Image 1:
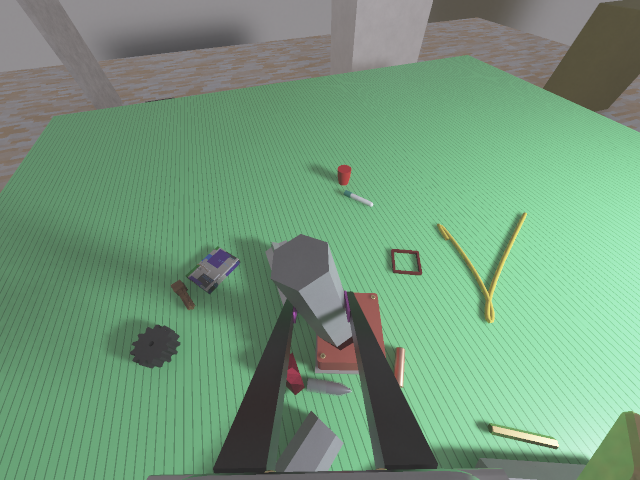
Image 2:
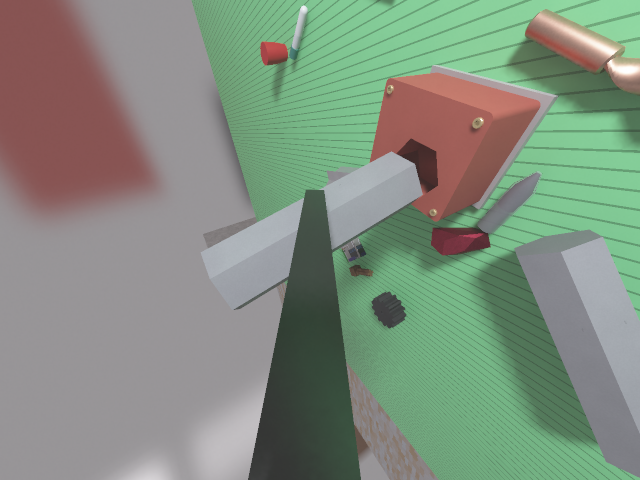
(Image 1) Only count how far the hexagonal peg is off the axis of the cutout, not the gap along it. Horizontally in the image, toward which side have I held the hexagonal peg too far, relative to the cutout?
The left.

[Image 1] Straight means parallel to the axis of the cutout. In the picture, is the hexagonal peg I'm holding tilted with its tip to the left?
No

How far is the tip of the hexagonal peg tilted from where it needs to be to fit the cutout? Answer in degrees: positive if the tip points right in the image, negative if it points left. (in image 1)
+12°

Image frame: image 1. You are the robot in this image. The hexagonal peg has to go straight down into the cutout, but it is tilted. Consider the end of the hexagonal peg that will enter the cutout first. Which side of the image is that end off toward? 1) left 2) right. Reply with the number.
2

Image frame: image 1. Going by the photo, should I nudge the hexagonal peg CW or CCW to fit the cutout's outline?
Nudge it 2° CW.

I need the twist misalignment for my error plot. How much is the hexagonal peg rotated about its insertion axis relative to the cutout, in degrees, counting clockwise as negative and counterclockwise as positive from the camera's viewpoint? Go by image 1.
2°

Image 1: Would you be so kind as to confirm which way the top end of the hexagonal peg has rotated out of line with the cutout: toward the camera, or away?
Toward

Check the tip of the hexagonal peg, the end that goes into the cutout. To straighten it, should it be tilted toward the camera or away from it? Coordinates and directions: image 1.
Toward the camera
